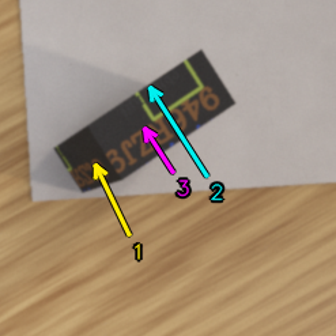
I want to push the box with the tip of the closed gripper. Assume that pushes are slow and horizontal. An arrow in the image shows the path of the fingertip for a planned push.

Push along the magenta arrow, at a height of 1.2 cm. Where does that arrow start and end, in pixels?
From (172, 172) to (145, 129)

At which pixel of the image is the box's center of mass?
(136, 127)

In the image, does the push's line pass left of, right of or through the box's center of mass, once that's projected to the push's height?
Right of it

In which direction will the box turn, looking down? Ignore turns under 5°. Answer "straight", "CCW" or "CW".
CCW
